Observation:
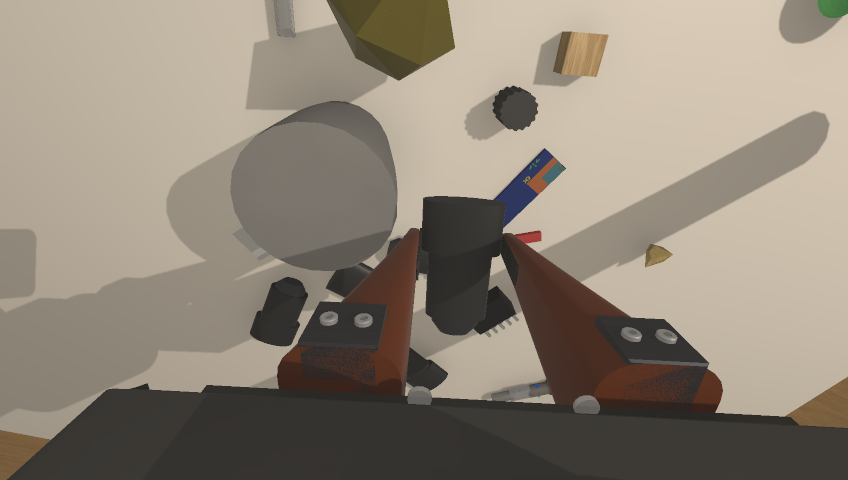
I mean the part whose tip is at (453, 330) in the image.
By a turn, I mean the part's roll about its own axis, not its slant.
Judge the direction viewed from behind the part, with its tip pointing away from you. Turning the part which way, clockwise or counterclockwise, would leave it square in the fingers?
Counterclockwise
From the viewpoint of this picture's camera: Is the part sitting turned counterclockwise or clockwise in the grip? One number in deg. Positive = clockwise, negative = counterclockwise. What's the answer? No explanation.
5
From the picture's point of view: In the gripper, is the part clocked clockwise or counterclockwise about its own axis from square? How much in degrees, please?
Clockwise, 5°
